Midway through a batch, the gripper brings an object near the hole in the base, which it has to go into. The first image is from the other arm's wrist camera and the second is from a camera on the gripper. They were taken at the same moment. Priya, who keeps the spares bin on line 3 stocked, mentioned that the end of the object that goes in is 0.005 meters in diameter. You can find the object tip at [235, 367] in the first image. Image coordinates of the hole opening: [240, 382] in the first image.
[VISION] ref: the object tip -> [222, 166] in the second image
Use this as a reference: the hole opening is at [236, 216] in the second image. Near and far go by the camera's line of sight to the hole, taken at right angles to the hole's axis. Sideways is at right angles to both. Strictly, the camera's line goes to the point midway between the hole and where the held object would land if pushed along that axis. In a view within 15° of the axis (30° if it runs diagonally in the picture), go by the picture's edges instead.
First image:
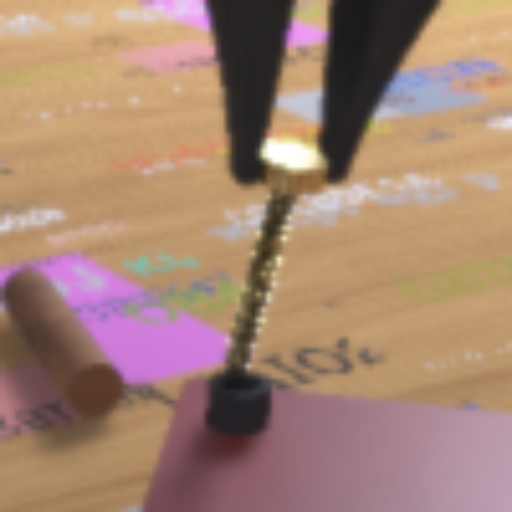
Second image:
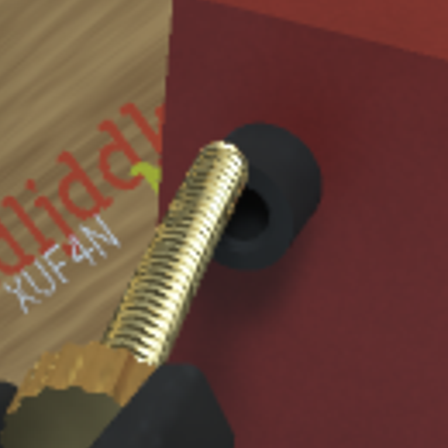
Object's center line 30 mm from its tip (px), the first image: [279, 208]
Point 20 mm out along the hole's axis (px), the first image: [249, 273]
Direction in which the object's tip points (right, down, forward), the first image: [-0.19, 0.86, 0.47]
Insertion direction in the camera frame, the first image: [-0.02, 0.89, 0.45]
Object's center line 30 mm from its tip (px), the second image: [123, 373]
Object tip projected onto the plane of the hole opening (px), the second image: [224, 163]
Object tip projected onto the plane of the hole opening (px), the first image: [235, 370]
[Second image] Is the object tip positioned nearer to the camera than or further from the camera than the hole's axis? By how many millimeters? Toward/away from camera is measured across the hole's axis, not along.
Nearer, 3.4 mm
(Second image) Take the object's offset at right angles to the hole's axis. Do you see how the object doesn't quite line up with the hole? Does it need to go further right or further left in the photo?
It needs to go further right.
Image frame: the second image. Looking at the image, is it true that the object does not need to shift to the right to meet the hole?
No
